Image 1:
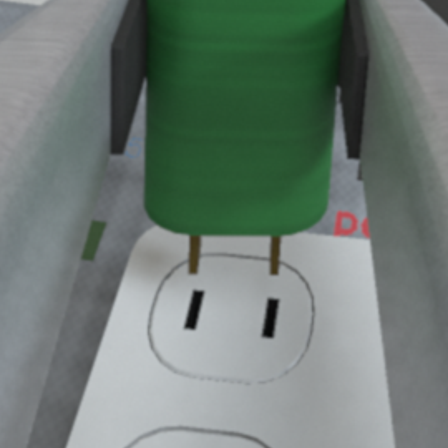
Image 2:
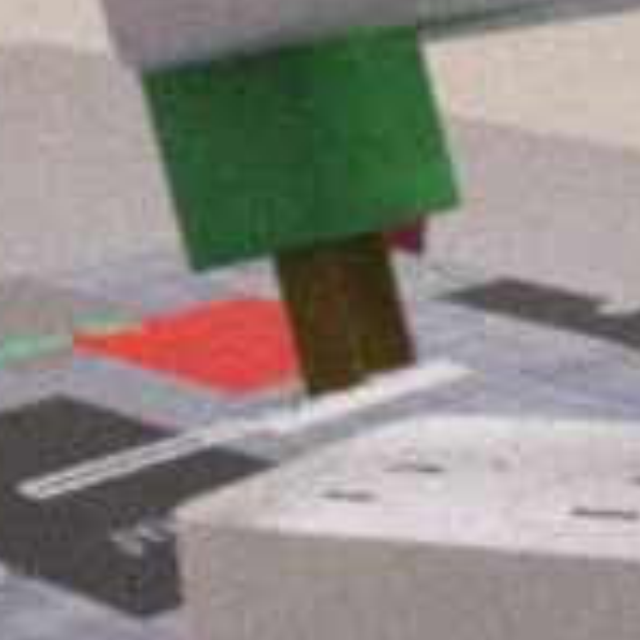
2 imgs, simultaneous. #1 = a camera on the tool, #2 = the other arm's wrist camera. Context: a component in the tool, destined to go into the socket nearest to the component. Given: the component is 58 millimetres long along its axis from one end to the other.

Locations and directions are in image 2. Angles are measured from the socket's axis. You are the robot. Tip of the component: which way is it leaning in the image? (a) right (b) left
a
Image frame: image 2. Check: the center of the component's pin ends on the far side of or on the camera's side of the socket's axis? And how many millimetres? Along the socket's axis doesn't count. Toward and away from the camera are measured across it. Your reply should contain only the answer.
0.8 mm to the far side
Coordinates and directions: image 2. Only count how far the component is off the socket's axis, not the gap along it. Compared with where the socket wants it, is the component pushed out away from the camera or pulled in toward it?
Pushed out
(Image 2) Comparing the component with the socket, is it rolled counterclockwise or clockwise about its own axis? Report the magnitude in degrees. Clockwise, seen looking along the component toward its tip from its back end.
7° counterclockwise
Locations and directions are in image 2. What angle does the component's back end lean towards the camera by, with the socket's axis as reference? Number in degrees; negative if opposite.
-6
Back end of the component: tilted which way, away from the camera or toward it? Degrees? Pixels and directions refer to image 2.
Away from the camera, 6°
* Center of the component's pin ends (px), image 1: (234, 261)
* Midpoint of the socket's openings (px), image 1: (232, 313)
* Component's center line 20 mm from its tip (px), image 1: (239, 154)
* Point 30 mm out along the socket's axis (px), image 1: (233, 184)
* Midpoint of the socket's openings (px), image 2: (385, 482)
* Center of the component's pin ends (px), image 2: (364, 381)
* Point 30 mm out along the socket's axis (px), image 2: (360, 197)
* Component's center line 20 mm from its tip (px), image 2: (317, 195)
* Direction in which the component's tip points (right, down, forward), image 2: [0.25, 0.97, 0.04]
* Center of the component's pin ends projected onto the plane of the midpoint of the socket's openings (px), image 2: (373, 481)
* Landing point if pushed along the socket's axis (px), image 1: (234, 305)
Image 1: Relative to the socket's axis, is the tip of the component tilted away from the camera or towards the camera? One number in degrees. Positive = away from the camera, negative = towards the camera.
-11
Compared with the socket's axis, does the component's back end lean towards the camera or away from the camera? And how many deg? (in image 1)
11° away
